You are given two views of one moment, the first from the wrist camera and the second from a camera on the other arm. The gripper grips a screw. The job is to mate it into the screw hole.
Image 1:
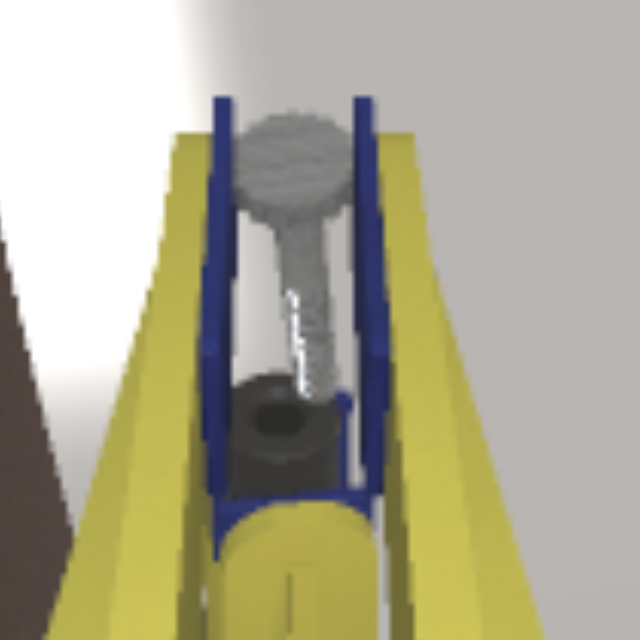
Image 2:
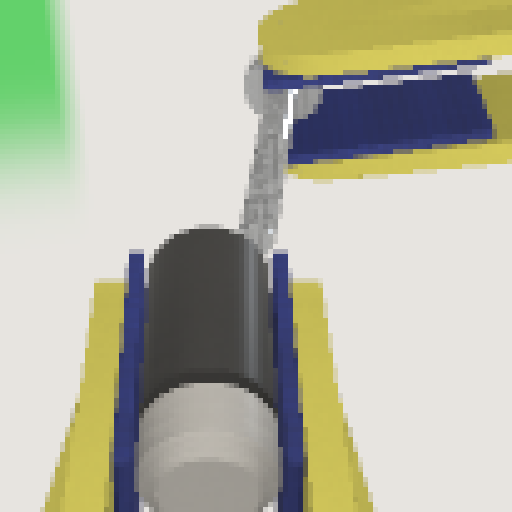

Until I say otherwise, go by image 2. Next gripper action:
Tilt the screw's back end 8° to the left and 5° away from the viewer, pivoting on its leading end. Move the screw 0.0059 m to the left and 0.0036 m toward the viewer. Then push it straight in.
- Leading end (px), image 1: (316, 385)
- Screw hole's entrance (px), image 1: (278, 413)
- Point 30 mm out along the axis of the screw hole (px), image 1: (276, 224)
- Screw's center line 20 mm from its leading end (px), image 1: (304, 276)
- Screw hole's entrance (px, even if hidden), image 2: (208, 272)
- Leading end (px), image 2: (255, 242)
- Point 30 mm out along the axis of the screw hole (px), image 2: (208, 141)
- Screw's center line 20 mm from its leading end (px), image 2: (272, 149)
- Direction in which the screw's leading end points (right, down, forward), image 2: [-0.14, 0.49, -0.86]
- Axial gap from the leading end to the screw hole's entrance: 0.0108 m
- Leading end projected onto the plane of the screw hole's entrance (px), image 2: (258, 294)
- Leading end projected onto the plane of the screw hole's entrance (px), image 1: (315, 448)
